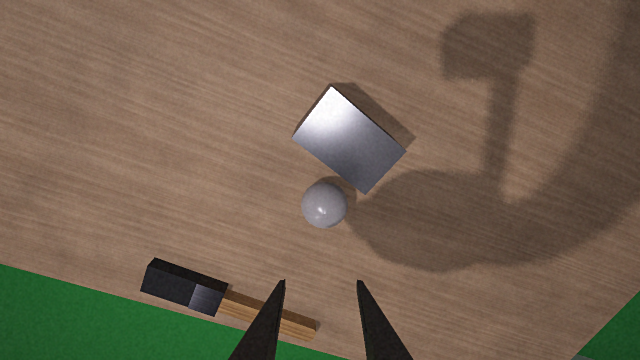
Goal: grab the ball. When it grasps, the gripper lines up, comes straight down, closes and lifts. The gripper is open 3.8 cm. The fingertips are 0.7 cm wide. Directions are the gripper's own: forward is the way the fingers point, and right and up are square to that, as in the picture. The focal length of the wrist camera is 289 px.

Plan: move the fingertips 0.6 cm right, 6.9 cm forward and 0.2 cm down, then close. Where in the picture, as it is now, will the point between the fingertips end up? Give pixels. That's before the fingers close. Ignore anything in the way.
(329, 222)

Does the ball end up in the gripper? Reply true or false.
false
